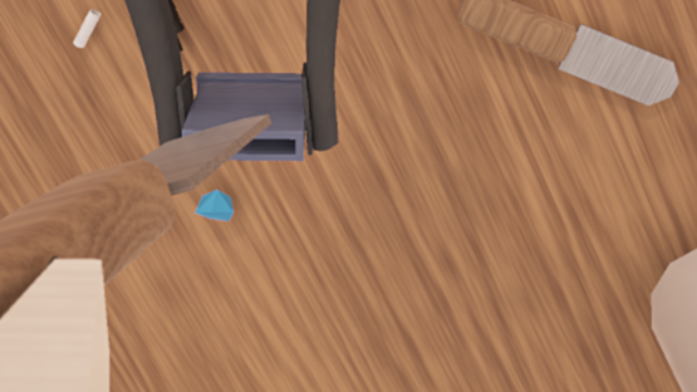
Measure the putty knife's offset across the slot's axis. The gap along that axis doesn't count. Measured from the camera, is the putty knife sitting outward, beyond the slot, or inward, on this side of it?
Inward
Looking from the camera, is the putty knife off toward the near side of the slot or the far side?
Near side
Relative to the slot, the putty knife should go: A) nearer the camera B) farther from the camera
B
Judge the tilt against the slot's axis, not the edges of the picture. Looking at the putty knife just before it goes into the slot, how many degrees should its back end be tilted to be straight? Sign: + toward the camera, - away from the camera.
-7.5°
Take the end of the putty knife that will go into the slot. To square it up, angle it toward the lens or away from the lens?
Toward the lens
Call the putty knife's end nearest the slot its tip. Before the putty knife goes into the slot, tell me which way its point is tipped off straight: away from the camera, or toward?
Away
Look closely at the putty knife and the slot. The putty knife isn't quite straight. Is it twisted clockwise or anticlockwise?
anticlockwise
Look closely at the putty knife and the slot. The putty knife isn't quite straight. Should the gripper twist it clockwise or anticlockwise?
clockwise
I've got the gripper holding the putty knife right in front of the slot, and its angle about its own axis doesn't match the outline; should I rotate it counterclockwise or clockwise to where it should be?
Rotate it 19.2° clockwise.
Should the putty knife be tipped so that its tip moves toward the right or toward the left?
Its tip should move toward the left.
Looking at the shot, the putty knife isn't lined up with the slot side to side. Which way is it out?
Left
